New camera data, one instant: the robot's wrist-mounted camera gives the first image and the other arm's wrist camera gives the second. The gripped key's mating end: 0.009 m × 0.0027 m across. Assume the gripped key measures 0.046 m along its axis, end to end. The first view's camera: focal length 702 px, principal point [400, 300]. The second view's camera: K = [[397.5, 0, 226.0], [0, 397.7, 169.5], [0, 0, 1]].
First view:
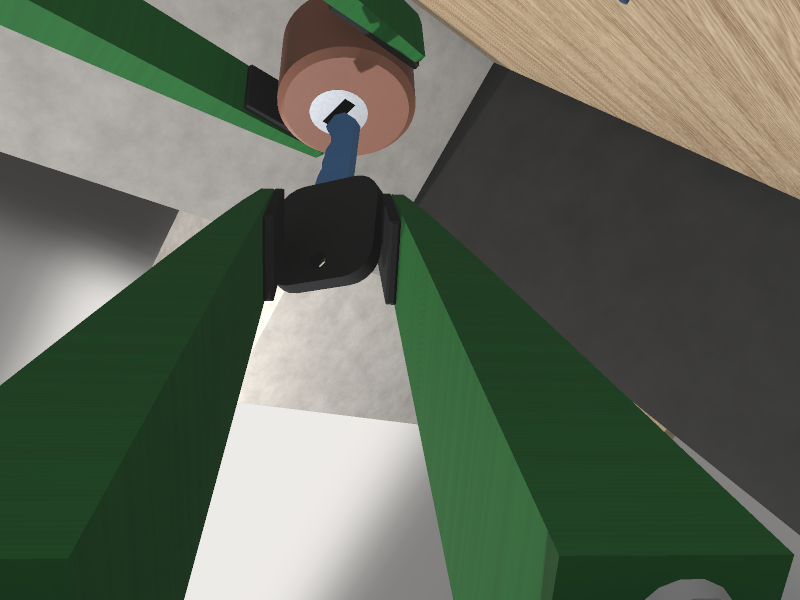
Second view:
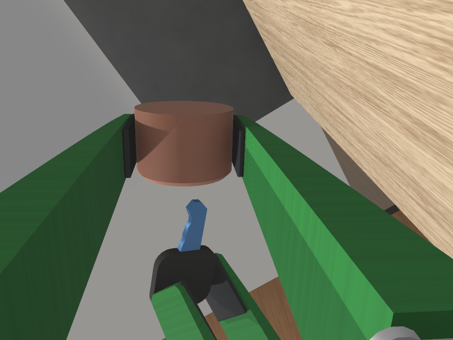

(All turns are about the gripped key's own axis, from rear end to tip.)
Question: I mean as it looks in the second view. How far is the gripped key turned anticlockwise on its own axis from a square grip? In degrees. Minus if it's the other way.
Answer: -29
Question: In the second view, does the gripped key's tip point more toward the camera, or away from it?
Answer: toward
